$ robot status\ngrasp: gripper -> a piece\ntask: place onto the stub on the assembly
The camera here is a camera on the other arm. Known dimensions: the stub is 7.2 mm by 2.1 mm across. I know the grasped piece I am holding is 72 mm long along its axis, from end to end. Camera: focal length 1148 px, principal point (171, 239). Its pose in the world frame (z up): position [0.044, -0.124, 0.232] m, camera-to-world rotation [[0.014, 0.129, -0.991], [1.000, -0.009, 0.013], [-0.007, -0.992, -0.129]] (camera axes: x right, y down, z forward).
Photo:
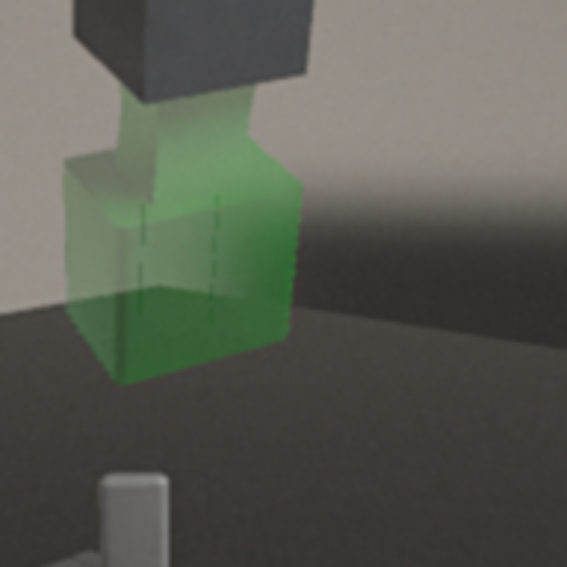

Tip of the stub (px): (133, 476)
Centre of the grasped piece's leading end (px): (175, 325)
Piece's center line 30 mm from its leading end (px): (186, 51)
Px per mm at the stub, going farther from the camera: 4.3
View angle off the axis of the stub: 64.2°
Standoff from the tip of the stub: 16.1 mm
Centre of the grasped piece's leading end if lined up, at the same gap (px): (131, 329)
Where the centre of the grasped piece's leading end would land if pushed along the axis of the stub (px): (176, 470)
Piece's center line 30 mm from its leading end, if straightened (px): (173, 26)
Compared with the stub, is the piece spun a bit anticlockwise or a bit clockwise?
anticlockwise
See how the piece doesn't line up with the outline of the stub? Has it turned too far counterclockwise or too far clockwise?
counterclockwise
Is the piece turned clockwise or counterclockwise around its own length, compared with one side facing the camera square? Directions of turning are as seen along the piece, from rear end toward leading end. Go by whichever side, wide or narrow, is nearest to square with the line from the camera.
Counterclockwise
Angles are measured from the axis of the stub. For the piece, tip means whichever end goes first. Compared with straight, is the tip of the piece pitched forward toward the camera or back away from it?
The tip is pitched back away from the camera.
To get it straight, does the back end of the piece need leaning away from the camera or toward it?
Away from the camera
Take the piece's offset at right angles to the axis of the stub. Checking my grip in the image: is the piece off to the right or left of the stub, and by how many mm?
Right, 4.5 mm
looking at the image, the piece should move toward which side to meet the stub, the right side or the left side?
the left side
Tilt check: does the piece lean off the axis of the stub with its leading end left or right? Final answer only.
Left
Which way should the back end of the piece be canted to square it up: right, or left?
It should be canted left.
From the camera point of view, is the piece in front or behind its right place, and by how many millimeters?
Behind, 1.3 mm
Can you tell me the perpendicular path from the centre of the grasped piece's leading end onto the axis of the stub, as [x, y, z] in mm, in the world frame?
[1.3, -4.5, -0.2]
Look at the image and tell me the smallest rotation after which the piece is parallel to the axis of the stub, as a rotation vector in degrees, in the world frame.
[2, -18, 0]
